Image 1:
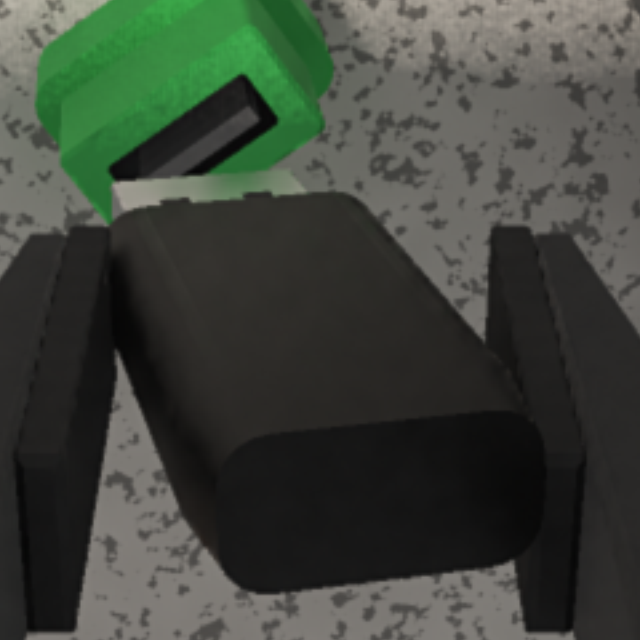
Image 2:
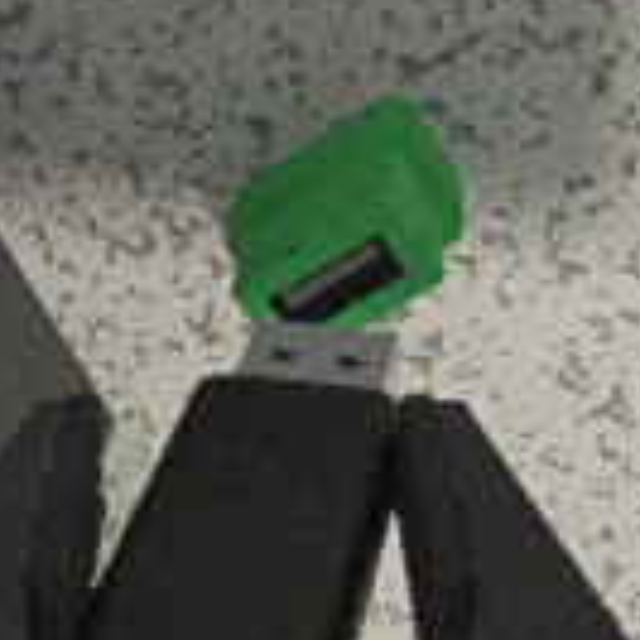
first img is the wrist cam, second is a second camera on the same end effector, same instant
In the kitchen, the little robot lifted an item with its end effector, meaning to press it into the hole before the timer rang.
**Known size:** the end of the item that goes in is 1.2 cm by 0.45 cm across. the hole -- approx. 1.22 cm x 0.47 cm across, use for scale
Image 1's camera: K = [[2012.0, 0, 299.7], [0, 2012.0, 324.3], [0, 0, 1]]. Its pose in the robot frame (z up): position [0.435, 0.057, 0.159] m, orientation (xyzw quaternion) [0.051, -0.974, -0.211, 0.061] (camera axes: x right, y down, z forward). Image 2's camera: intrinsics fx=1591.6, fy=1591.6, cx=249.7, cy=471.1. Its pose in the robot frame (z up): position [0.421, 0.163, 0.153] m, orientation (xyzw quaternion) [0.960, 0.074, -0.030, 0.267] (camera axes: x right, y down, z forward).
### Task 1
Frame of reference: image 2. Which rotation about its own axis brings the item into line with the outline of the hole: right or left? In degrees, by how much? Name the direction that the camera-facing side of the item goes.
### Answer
35° left
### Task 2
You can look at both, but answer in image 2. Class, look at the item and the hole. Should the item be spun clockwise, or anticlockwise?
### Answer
anticlockwise
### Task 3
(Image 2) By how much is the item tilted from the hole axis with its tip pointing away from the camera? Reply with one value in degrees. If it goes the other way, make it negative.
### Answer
-5
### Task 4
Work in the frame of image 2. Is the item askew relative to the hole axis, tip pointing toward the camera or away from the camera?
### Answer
Toward
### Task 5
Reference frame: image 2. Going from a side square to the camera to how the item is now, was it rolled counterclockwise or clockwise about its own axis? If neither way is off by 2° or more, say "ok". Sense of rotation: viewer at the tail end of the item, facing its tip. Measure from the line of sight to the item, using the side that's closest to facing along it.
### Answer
Counterclockwise
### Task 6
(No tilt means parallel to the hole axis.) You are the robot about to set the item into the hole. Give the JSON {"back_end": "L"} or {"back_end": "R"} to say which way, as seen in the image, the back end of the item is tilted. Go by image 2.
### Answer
{"back_end": "L"}
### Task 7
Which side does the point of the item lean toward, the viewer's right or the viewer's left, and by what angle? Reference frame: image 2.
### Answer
The viewer's right, 7°
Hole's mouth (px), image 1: [193, 145]
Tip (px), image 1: [202, 207]
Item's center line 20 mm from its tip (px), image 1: [265, 310]
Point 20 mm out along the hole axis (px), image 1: [208, 253]
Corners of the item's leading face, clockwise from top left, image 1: [110, 181], [290, 167], [291, 232], [113, 247]
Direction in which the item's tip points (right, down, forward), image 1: [-0.22, -0.35, 0.91]
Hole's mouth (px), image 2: [335, 287]
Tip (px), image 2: [328, 348]
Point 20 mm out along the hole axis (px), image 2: [323, 391]
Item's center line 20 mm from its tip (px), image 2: [277, 484]
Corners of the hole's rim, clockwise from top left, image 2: [264, 300], [379, 232], [408, 274], [294, 340]
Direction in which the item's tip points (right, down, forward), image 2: [0.22, -0.56, 0.80]
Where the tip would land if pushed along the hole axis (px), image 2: [335, 287]
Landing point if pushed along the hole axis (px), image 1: [193, 144]
